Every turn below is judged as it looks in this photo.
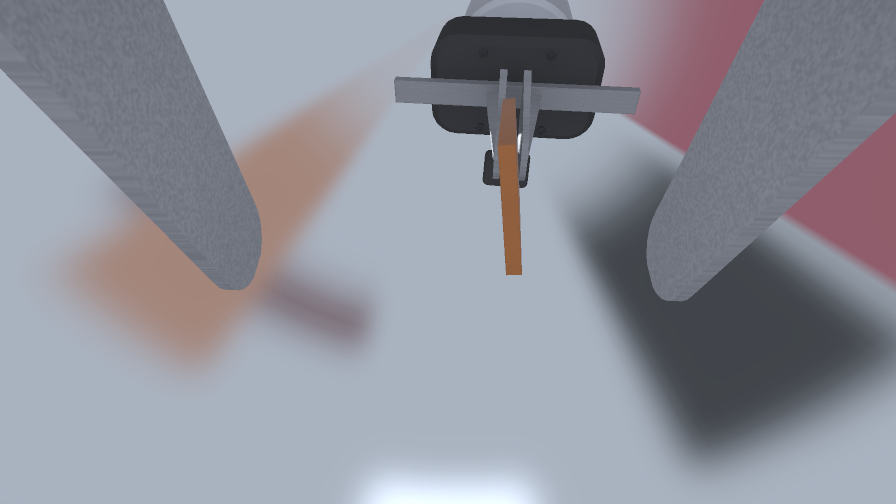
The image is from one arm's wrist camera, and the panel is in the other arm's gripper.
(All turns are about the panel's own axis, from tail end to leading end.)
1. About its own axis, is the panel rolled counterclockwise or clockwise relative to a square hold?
Counterclockwise
